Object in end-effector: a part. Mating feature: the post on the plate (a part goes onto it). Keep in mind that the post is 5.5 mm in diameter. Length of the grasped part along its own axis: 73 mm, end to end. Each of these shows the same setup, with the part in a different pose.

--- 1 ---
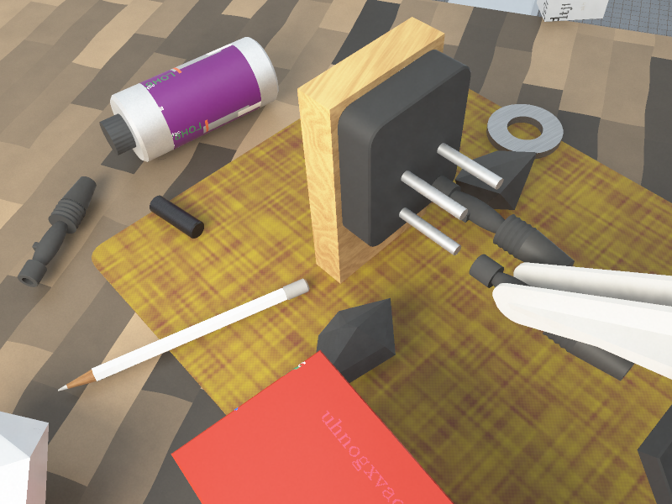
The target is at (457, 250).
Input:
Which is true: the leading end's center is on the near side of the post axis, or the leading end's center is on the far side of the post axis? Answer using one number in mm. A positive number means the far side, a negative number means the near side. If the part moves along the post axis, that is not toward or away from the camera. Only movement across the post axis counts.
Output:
0.0
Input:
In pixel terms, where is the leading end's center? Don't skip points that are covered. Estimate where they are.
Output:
(476, 264)
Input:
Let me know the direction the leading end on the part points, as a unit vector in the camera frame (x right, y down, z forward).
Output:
[-0.70, -0.55, 0.46]
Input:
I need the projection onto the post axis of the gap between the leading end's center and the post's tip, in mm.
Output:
10.9

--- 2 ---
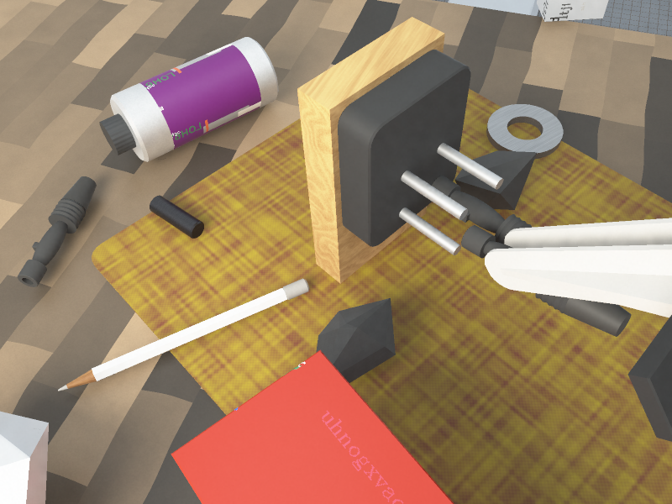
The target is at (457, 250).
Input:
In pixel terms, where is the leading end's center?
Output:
(468, 236)
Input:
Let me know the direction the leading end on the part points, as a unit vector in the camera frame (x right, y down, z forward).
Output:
[-0.69, -0.48, 0.55]
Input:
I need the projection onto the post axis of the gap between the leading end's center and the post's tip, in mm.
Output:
0.8

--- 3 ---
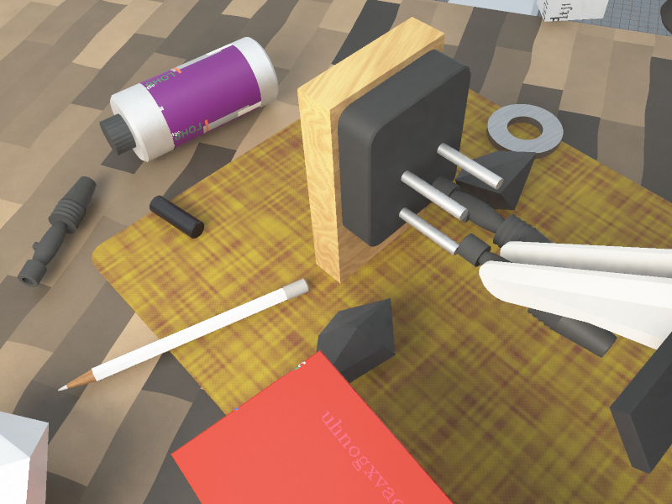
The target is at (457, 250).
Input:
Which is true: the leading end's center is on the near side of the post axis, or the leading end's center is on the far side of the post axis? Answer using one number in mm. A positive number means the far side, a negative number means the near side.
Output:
1.2
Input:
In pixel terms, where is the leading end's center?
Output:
(464, 243)
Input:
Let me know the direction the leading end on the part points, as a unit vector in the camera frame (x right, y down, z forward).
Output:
[-0.70, -0.57, 0.43]
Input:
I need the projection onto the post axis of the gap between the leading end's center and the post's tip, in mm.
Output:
0.3

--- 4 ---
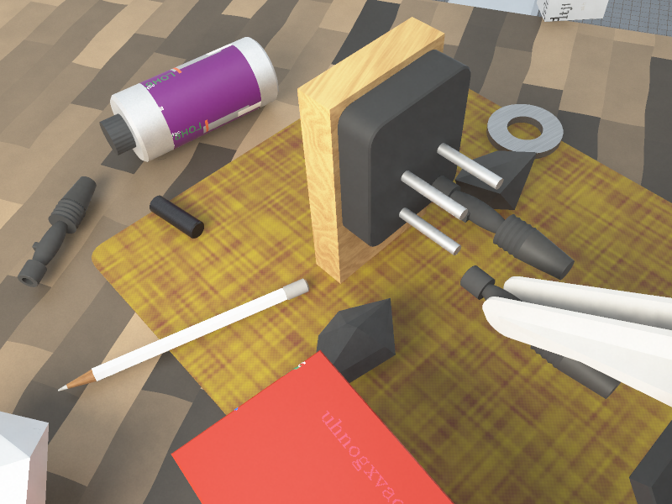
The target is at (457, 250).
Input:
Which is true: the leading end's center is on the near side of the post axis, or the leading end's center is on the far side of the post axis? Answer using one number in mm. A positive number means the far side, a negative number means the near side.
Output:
-1.4
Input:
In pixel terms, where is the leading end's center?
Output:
(468, 275)
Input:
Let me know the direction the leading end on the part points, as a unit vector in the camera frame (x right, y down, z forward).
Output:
[-0.66, -0.58, 0.48]
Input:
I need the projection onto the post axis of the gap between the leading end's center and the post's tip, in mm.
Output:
11.2

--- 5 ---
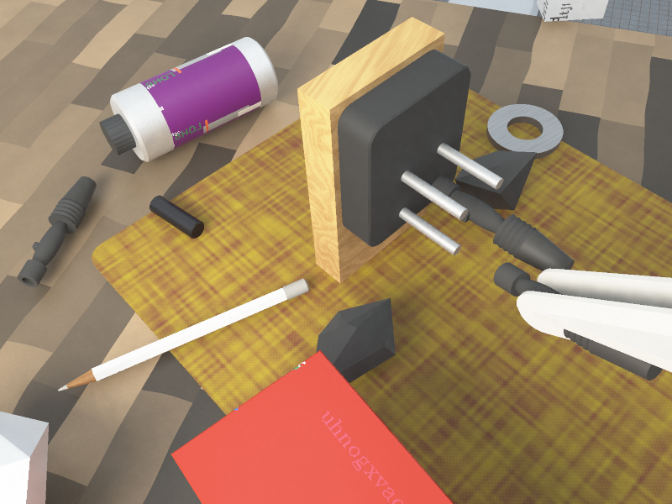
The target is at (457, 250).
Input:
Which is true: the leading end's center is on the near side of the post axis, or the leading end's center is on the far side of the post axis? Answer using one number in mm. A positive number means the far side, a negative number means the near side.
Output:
-0.9
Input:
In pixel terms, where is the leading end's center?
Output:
(502, 273)
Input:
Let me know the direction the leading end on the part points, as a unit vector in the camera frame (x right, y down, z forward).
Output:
[-0.53, -0.42, 0.74]
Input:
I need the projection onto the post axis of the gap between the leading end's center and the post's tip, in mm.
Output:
22.8

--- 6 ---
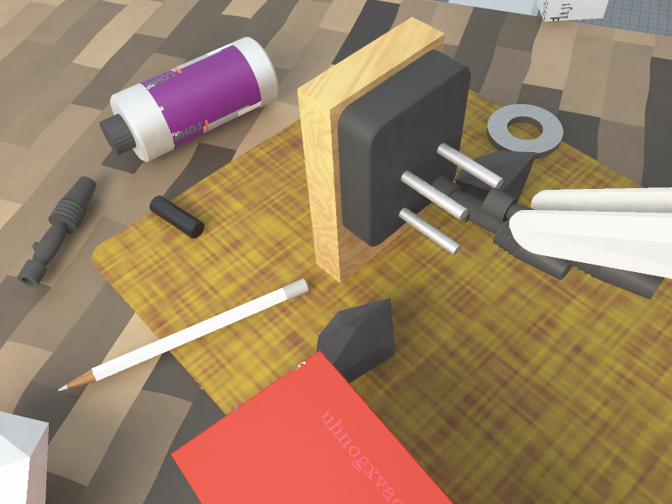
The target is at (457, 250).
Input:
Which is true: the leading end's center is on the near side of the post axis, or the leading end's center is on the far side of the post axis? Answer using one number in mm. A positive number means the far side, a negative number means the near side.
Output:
-11.4
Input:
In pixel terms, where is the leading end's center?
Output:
(488, 199)
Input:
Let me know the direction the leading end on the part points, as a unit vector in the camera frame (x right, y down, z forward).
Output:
[-0.76, -0.49, 0.42]
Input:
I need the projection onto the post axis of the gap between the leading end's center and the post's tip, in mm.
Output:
2.2

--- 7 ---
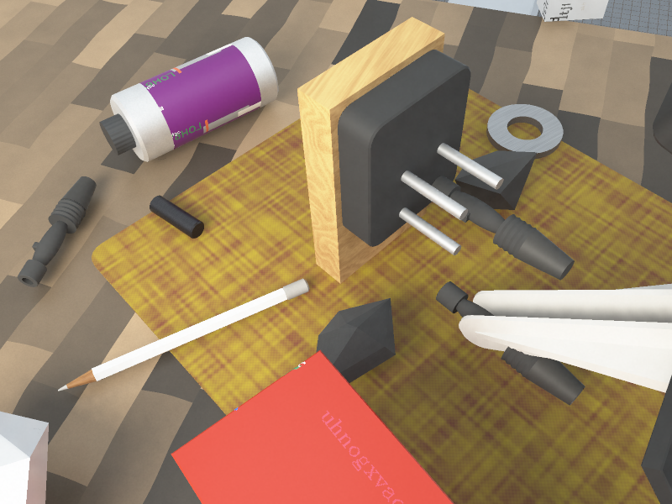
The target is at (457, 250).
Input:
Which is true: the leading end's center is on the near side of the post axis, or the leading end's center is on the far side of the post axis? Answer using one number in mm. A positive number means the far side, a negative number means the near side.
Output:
15.0
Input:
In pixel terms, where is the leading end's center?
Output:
(443, 290)
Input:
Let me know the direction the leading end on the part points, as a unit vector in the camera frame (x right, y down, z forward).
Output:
[-0.69, -0.57, 0.44]
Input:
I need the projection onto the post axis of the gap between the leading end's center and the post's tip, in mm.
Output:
1.0

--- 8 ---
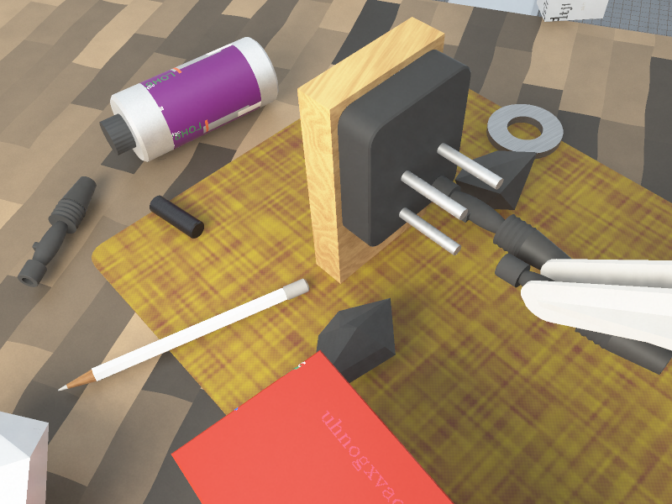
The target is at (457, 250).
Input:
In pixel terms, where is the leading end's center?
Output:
(502, 264)
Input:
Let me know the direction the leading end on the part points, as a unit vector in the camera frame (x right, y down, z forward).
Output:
[-0.71, -0.50, 0.49]
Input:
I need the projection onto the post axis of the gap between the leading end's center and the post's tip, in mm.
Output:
19.9
